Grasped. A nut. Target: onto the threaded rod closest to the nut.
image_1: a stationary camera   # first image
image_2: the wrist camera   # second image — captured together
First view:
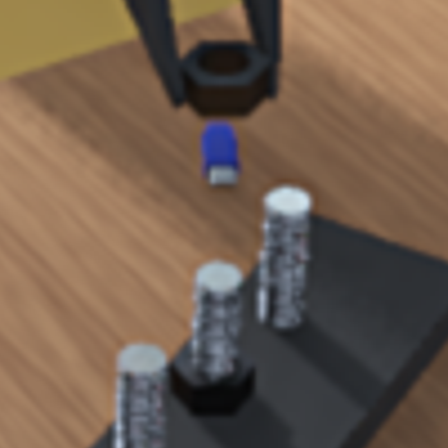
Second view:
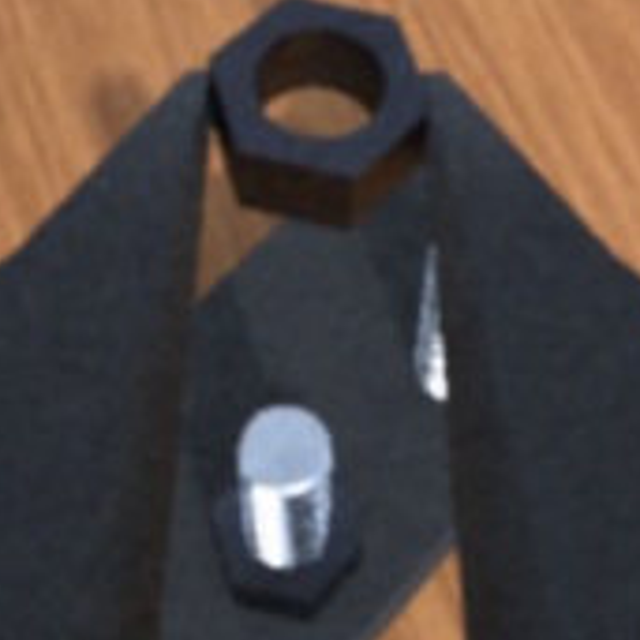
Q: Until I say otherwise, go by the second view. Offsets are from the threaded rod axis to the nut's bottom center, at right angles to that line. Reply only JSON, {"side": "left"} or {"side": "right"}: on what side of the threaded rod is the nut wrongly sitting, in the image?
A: {"side": "right"}

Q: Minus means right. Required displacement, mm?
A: 4 mm

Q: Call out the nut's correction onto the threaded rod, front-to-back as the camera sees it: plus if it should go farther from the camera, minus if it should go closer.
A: -8 mm

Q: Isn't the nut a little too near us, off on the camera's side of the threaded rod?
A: No
